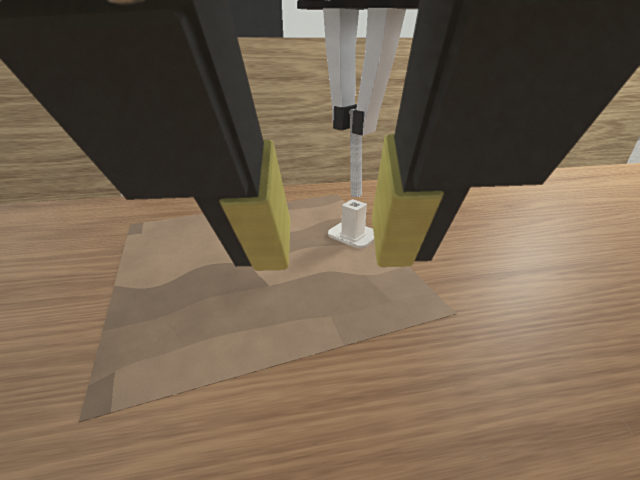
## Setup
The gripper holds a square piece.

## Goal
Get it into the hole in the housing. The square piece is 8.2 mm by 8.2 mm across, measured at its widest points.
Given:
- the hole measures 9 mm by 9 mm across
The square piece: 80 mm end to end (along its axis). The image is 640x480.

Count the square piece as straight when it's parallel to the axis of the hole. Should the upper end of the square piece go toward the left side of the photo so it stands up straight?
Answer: No
